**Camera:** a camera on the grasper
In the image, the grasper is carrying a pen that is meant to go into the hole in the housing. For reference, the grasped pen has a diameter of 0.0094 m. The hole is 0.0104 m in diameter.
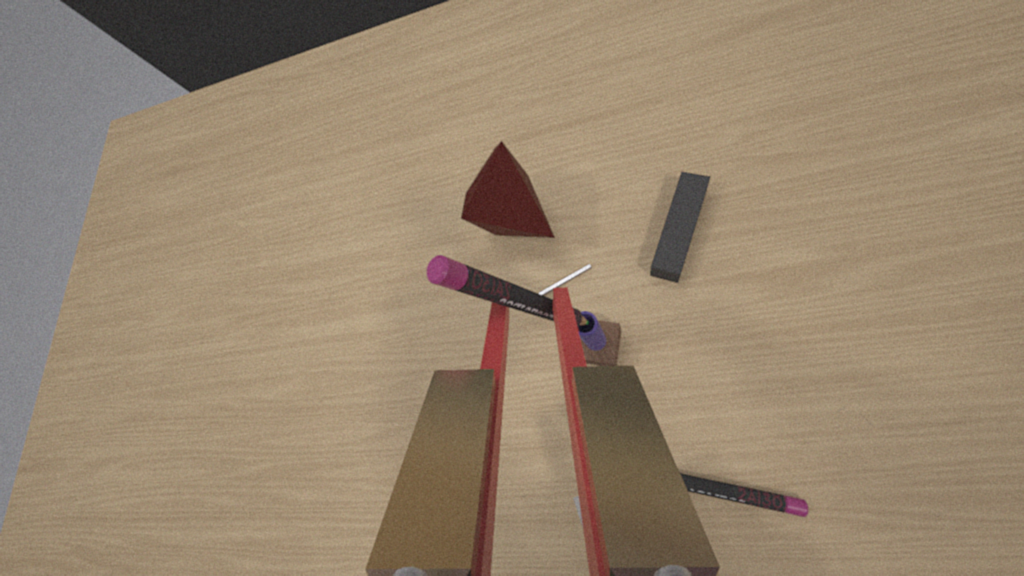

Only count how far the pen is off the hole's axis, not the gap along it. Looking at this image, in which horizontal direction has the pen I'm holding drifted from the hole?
To the right.
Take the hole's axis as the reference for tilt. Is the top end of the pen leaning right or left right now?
Left
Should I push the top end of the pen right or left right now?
Right
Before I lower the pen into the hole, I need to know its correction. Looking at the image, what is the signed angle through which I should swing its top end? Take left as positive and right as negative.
-17.9°
